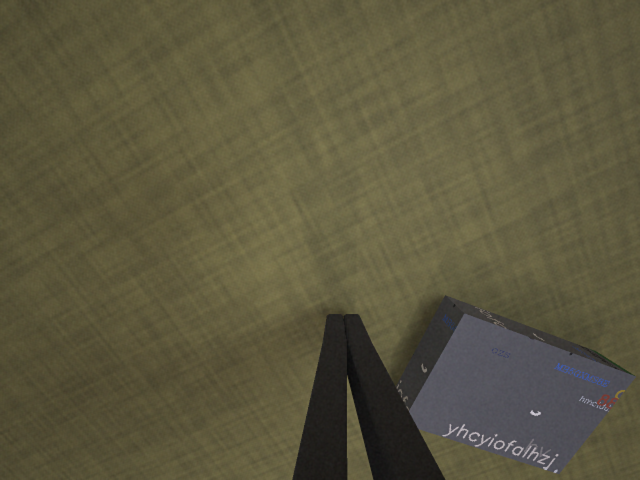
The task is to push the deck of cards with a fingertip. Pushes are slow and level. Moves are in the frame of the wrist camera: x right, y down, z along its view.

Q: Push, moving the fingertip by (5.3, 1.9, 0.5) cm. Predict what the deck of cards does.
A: It slides along with almost no turn.
